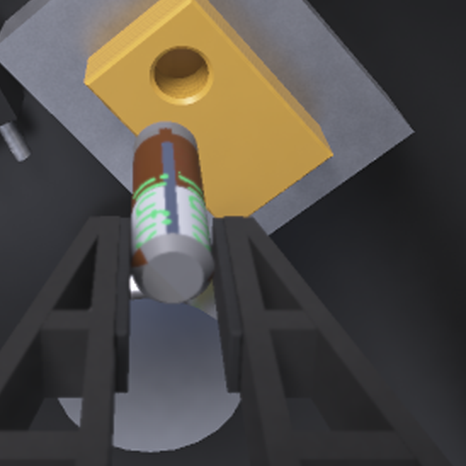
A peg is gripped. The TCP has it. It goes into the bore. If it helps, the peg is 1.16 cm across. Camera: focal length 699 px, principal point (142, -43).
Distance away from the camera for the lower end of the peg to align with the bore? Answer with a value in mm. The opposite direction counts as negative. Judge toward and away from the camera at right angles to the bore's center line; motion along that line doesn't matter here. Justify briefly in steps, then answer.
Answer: Tip at (165, 145), bore at (181, 75)
Gap along the axis ≈ 33.7 mm
Pushed straight in, it lands at (160, 66)
Its miss has a component of 10.5 px closer to the camera
Scale that way ≈ 4.01 px/mm
Offset = 10.5 / 4.01 = 2.6 mm
=> +2.6

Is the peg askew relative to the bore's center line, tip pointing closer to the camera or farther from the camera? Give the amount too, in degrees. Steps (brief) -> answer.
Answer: If it were straight, the peg would be seen about 31° from end-on
It's seen about 31° from end-on
Its rear end leans 31 - 31 = 0°
=> 0°

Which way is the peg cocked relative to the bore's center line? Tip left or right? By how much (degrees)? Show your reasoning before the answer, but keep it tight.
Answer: Tip at (165, 145)
30 mm back along its center line: (171, 259)
If it were straight, that would be at (171, 259)
The difference has a component of 0.0 px left
At about 7.11 px/mm, that's 0.0 / 7.11 = 0.0 mm
Its rear end leans asin(0.0 / 30) = 0° that way
=> 0°

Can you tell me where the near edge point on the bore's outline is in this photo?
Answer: (179, 50)

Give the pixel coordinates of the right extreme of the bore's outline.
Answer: (209, 73)

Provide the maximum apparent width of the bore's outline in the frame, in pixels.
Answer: 55 px

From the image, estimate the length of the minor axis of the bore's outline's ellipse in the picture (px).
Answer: 50 px

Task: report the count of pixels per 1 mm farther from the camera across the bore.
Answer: 4.0

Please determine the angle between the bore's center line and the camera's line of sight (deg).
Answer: 26°

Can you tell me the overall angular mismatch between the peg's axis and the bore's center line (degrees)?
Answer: 0°
